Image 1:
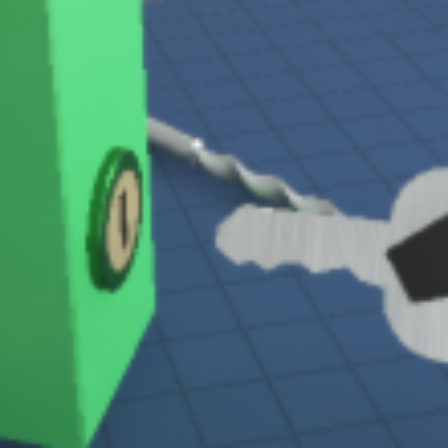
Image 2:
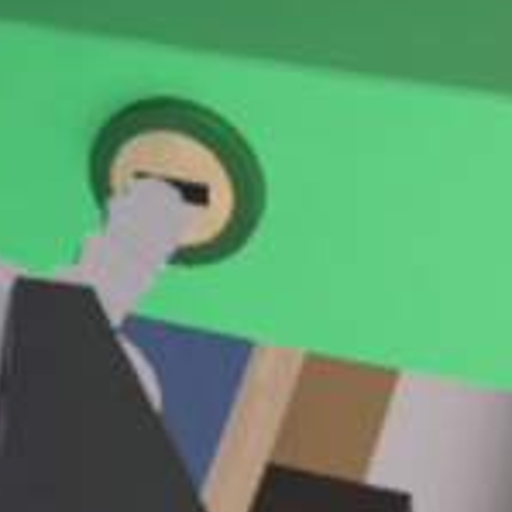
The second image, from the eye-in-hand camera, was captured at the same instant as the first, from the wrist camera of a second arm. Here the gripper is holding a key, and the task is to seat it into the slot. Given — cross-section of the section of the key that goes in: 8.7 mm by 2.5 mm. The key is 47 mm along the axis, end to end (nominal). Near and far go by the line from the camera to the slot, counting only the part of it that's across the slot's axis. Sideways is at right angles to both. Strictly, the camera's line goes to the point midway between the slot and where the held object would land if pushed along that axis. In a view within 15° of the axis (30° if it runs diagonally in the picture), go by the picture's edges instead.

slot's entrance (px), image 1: [123, 220]
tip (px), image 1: [218, 235]
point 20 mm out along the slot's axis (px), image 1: [257, 237]
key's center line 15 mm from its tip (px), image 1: [331, 249]
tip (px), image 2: [162, 191]
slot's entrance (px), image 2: [171, 188]
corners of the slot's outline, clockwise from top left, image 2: [133, 170], [209, 184], [209, 207], [133, 193]
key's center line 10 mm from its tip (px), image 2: [121, 244]
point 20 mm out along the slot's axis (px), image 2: [99, 279]
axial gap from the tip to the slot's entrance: 16.9 mm
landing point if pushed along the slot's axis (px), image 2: [219, 118]
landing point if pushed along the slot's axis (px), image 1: [99, 220]

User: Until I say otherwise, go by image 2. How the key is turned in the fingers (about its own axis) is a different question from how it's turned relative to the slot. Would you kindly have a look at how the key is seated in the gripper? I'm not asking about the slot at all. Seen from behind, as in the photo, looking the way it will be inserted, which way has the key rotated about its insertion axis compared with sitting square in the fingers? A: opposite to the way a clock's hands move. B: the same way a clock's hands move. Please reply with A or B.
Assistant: B

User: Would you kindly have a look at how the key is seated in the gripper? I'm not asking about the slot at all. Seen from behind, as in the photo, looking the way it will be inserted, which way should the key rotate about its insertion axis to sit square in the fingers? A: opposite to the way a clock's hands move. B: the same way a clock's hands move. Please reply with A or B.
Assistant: A

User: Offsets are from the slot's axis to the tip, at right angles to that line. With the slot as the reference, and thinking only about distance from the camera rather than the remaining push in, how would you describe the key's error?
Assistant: Closer to the camera than the target

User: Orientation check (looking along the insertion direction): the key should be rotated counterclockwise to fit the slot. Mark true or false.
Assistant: True

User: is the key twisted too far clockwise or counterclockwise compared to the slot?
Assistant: clockwise

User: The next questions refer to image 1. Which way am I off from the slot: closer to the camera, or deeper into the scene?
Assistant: Closer to the camera.

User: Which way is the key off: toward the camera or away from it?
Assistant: Toward the camera, 11.7 mm.
